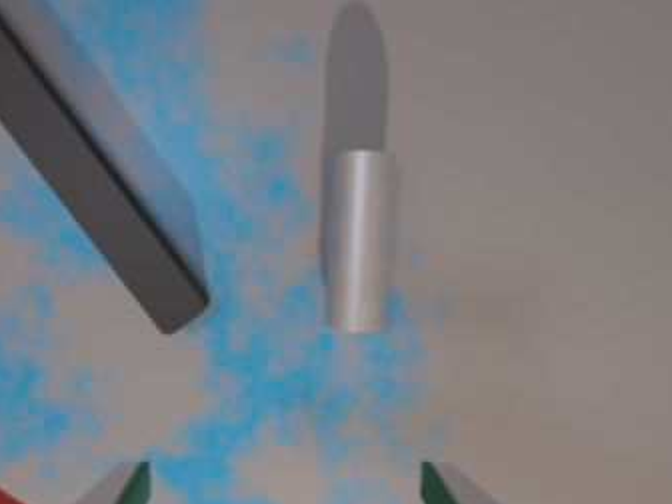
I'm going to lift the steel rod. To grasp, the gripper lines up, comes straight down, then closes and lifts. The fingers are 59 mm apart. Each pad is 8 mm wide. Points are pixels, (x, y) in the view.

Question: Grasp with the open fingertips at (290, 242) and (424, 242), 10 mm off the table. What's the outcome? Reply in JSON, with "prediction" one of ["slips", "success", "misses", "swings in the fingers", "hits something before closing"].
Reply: {"prediction": "success"}
